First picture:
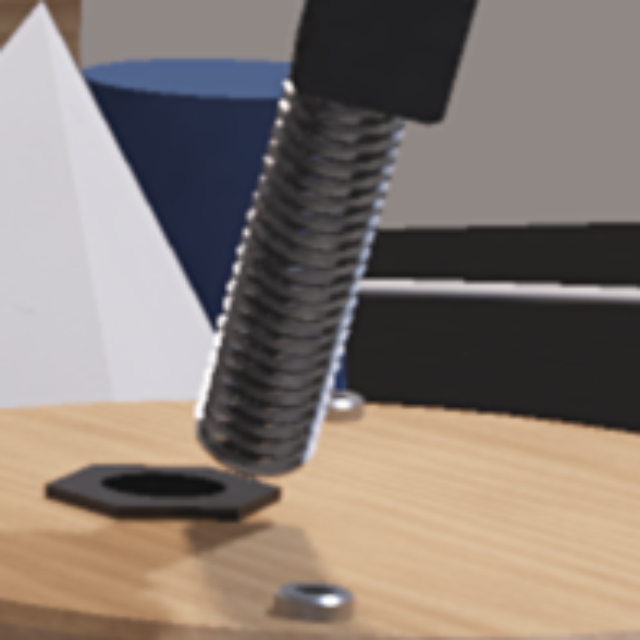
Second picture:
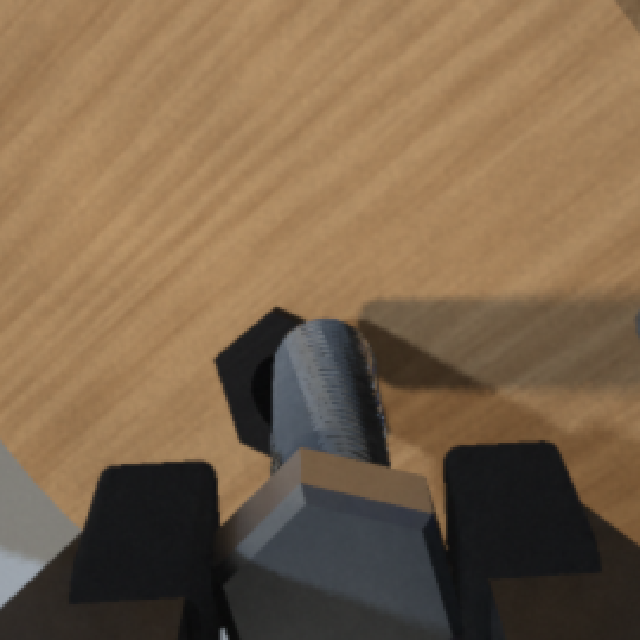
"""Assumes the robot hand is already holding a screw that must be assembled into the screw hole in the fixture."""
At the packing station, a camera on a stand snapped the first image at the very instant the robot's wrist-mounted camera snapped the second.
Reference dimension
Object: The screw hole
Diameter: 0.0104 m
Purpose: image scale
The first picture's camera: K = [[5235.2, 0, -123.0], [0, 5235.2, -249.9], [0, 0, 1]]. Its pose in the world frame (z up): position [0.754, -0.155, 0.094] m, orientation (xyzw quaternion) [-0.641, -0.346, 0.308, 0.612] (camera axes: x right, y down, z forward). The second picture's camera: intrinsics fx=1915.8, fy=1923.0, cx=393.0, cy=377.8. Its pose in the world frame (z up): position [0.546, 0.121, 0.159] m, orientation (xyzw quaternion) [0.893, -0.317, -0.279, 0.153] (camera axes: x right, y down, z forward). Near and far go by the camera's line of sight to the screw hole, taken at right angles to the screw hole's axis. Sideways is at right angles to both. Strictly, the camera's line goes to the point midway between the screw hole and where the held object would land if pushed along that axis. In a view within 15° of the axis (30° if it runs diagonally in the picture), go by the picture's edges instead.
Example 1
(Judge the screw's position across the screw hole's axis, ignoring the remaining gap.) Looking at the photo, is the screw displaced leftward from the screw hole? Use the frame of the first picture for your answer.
No
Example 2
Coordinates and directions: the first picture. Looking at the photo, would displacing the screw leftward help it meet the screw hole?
Yes
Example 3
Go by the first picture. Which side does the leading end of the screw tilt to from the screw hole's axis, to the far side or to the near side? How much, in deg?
far side, 28°
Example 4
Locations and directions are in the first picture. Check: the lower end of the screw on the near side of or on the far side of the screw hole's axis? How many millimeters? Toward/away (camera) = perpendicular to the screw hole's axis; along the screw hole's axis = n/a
near side, 7 mm
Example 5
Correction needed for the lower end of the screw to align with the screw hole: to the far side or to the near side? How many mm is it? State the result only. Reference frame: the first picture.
far side, 7 mm
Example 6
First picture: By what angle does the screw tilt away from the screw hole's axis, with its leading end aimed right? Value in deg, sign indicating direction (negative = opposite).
-10
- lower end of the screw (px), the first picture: [252, 441]
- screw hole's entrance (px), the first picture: [163, 485]
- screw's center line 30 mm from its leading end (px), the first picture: [334, 144]
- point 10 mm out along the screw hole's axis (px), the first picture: [167, 363]
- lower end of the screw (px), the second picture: [324, 365]
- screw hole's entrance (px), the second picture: [296, 398]
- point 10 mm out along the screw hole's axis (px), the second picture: [251, 445]
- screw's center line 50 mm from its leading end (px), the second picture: [335, 552]
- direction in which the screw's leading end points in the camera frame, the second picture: [-0.05, -0.27, 0.96]
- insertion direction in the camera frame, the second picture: [0.40, -0.45, 0.80]
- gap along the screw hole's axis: 5 mm
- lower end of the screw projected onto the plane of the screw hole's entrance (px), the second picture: [347, 342]
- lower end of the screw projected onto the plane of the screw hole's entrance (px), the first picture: [249, 505]
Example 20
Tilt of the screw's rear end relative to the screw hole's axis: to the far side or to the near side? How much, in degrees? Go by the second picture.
near side, 27°
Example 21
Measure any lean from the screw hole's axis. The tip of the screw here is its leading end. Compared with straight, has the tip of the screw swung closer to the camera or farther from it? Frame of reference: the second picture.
farther
